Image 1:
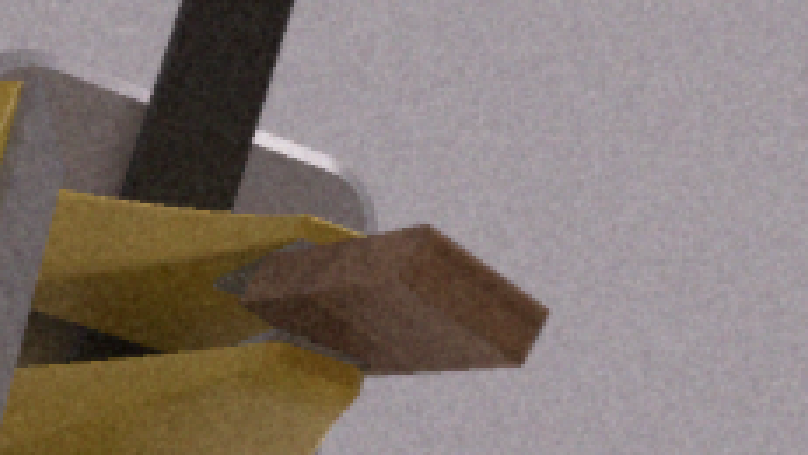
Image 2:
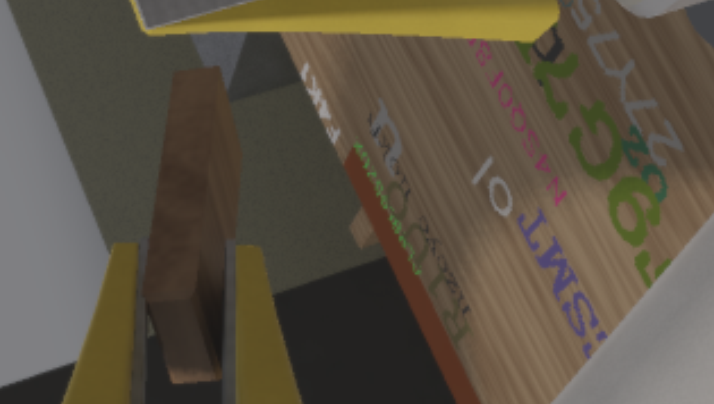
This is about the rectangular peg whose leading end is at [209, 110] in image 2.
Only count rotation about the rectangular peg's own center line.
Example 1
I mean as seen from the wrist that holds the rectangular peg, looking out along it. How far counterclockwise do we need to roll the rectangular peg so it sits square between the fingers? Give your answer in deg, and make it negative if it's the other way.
-14

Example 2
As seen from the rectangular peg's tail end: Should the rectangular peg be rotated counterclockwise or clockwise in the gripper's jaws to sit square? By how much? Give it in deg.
14° clockwise
